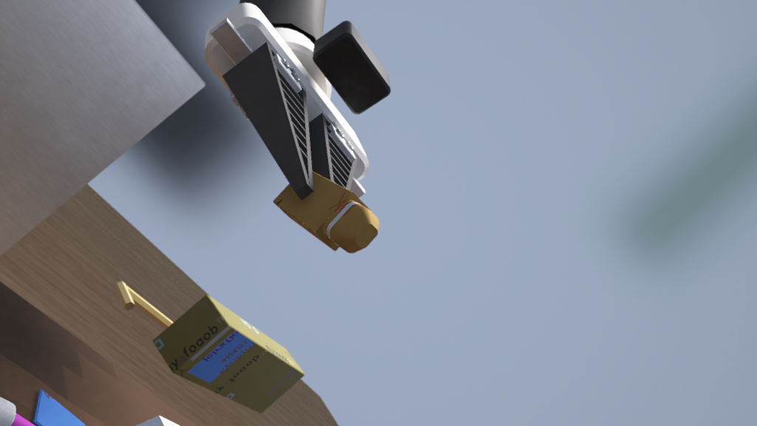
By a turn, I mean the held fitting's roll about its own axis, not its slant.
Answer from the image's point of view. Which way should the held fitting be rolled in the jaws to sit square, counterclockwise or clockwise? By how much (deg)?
5° clockwise
